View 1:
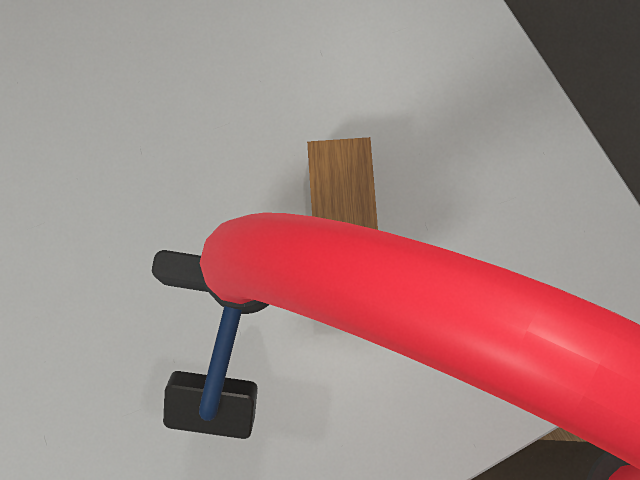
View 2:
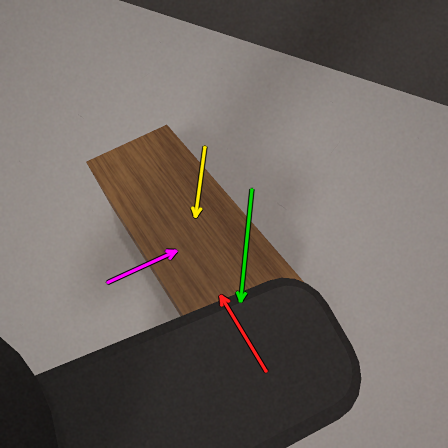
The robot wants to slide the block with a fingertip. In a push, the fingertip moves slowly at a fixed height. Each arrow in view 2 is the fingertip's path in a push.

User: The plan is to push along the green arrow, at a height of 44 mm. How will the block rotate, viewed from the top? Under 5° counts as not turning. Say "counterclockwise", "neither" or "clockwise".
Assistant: clockwise

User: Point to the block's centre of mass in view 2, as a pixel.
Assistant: (188, 237)
